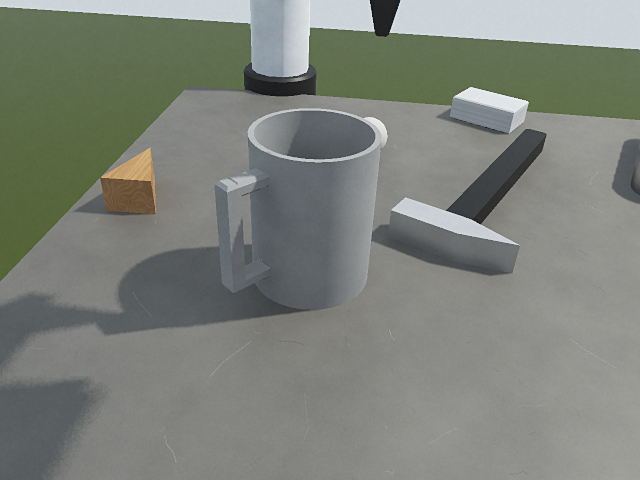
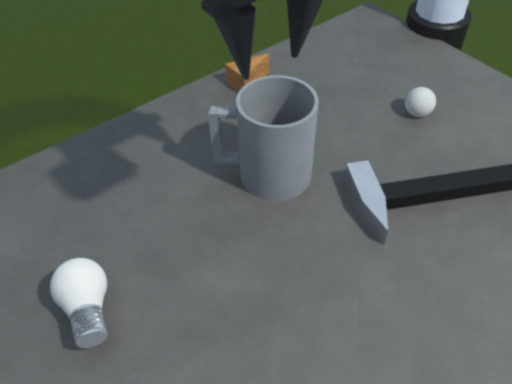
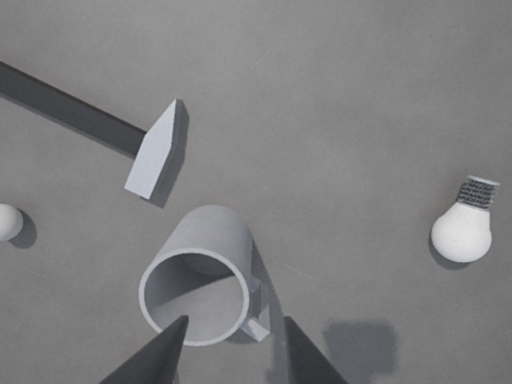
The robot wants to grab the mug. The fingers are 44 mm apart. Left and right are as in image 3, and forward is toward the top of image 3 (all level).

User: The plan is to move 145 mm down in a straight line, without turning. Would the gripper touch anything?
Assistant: Yes.
